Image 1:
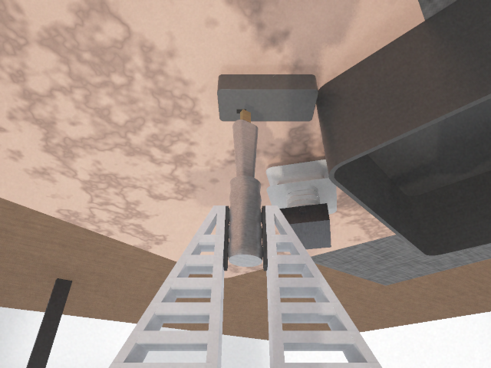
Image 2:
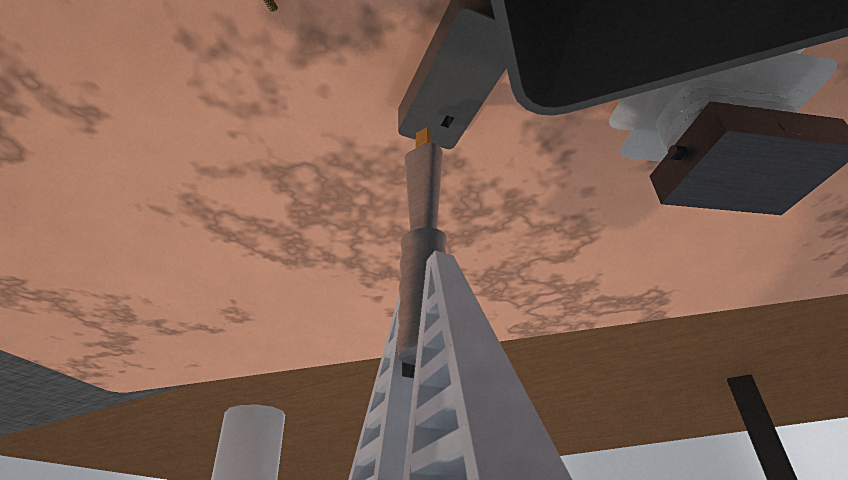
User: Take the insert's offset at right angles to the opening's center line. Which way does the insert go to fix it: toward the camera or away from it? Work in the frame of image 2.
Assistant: Away from the camera, 7 mm.

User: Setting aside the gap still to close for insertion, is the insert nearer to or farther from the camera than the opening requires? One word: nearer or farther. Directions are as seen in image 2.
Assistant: nearer

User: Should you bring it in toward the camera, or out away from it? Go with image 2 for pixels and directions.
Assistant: Out away from it

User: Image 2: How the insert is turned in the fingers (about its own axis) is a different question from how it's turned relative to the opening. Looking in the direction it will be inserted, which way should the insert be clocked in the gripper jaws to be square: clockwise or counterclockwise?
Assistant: Counterclockwise

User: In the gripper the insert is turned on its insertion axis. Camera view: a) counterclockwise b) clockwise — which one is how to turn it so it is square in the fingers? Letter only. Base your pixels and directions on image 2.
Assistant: a

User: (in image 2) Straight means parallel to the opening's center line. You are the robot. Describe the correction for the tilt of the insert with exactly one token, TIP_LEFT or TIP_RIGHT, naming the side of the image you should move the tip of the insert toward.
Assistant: TIP_LEFT

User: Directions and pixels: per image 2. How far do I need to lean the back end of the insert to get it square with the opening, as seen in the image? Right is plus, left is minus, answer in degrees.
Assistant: 2°

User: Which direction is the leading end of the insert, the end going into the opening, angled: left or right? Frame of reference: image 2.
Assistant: right

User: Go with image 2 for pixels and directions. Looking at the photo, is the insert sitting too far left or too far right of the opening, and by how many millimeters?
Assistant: Too far left, 9 mm

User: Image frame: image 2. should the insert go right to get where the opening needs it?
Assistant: yes

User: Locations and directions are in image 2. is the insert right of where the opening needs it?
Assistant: no

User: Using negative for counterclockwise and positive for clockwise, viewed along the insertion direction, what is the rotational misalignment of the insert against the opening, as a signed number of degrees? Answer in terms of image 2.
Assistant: +31°

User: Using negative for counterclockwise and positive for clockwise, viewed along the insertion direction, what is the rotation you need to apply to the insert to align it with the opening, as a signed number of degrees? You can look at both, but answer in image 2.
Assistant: -31°

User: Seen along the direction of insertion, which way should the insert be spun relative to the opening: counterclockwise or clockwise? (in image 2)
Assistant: It should be spun counterclockwise.
